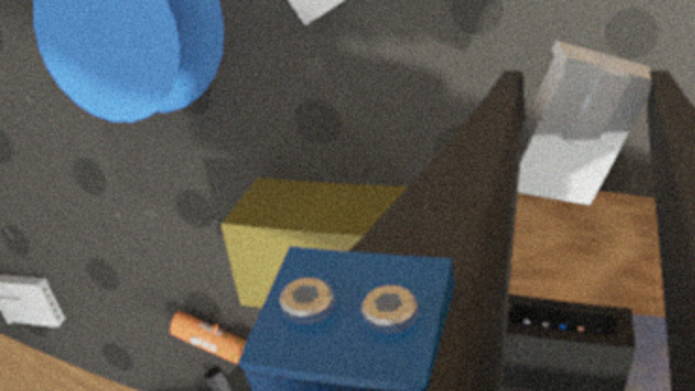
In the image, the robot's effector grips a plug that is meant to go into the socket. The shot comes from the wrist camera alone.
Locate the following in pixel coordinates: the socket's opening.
(564, 320)
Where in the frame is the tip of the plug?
(544, 189)
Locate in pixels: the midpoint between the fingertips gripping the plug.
(586, 93)
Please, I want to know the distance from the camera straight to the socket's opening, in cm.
13.2 cm
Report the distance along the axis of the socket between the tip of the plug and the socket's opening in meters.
0.0117 m
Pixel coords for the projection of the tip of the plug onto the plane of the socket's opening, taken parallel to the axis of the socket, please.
(536, 240)
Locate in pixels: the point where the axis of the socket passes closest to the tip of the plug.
(575, 265)
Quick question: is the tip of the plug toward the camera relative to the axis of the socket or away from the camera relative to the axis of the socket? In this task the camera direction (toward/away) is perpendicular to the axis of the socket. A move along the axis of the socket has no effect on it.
Away
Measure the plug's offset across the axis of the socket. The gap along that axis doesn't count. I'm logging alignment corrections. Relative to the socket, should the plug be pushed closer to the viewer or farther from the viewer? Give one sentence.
It should be pushed closer to the viewer.
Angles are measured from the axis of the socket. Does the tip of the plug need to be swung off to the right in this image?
Yes.
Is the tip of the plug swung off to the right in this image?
No.
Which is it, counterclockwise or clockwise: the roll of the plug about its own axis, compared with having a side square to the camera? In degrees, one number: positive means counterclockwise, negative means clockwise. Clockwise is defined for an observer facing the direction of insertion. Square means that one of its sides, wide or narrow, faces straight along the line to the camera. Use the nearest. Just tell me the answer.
+33
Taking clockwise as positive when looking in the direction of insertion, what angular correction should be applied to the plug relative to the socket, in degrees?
22°
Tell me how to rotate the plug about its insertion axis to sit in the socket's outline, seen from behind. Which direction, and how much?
Clockwise, 22 degrees
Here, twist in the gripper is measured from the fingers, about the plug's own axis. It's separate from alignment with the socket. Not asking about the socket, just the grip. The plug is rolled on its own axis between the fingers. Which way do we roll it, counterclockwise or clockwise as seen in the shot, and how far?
Clockwise, 23°
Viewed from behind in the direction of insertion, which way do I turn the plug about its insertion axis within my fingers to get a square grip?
Clockwise
